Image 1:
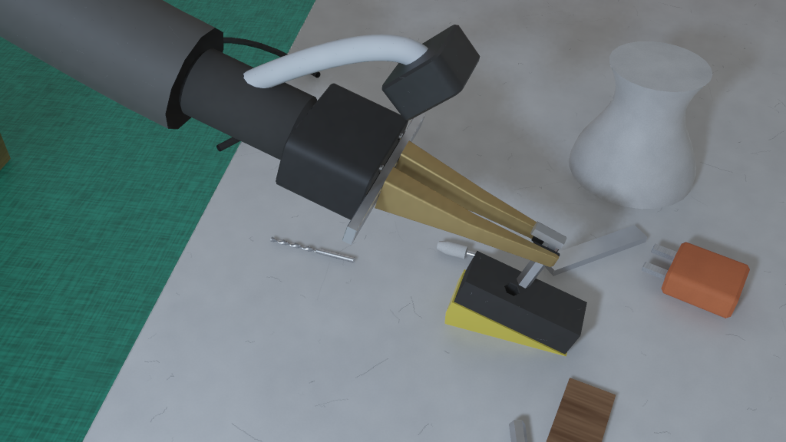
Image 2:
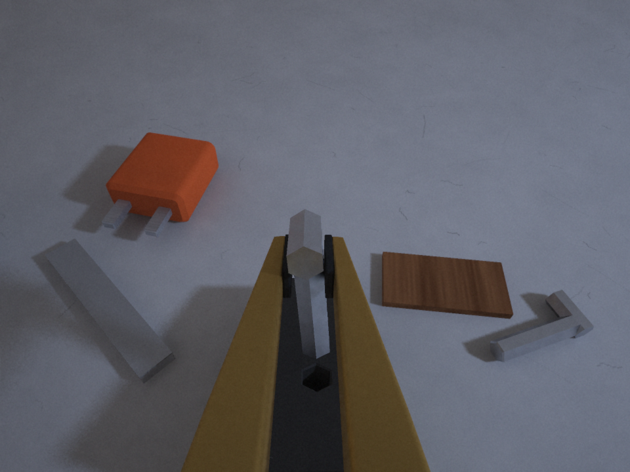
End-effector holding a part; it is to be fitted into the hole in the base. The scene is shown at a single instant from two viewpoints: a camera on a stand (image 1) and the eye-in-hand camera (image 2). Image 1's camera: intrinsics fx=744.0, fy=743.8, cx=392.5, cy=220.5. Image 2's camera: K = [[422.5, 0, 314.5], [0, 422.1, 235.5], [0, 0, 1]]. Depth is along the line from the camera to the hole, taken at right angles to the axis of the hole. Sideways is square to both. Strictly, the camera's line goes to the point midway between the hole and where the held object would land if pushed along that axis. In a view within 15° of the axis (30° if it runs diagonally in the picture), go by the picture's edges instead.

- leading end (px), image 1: (522, 282)
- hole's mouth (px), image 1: (512, 289)
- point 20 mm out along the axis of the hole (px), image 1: (524, 269)
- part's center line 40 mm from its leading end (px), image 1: (554, 240)
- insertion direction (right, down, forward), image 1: [-0.28, 0.66, 0.70]
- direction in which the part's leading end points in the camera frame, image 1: [-0.36, 0.68, 0.64]
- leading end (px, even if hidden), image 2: (316, 348)
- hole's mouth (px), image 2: (316, 376)
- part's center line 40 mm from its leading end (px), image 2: (306, 237)
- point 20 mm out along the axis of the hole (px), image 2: (317, 331)
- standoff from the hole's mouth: 9 mm
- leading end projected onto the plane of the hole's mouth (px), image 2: (315, 367)
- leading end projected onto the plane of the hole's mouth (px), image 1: (517, 291)

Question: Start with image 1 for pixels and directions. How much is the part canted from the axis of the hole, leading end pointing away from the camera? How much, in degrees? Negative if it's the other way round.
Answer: -5

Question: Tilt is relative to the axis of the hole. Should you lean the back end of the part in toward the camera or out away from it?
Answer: toward

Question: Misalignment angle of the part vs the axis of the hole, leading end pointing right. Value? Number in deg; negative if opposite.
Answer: -3

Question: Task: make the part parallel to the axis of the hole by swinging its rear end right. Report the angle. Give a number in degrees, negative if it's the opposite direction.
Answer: -3

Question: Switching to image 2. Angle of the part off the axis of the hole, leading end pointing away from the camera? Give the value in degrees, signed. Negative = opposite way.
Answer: -3

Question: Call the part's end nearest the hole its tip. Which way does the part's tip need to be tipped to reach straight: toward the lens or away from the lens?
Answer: Away from the lens, by 3°.
